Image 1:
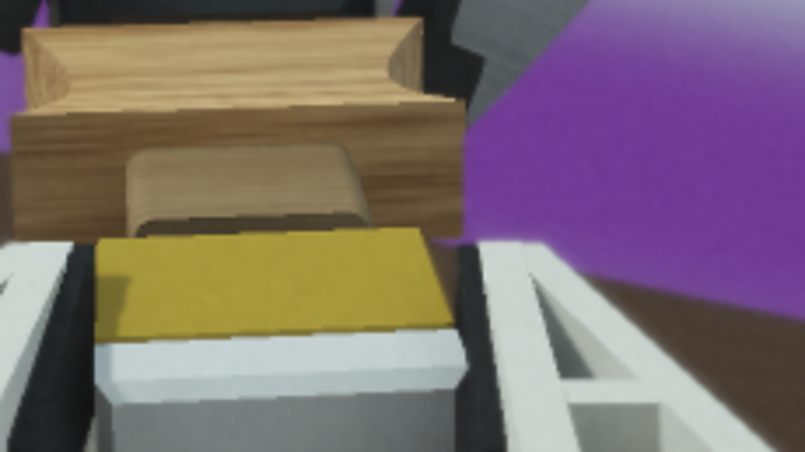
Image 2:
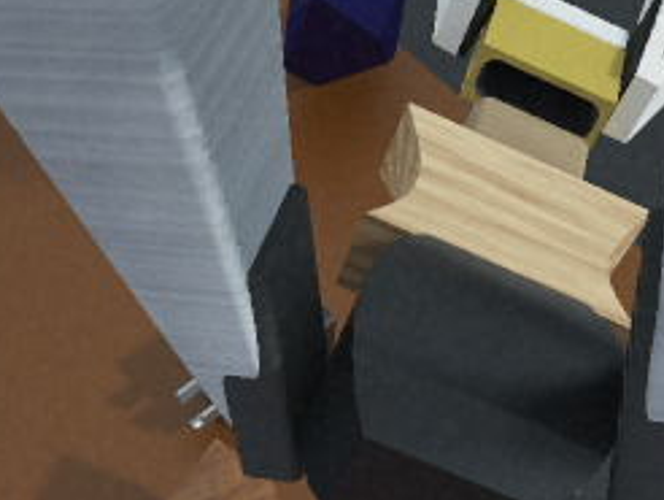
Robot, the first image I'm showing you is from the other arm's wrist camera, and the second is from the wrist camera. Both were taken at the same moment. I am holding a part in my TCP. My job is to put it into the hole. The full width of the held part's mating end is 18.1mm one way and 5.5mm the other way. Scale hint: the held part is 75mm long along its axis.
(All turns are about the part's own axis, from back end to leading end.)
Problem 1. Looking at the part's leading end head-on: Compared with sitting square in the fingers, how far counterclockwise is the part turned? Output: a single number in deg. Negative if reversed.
+23
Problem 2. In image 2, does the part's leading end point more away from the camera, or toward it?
away
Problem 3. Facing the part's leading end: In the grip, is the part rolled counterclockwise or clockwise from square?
counterclockwise
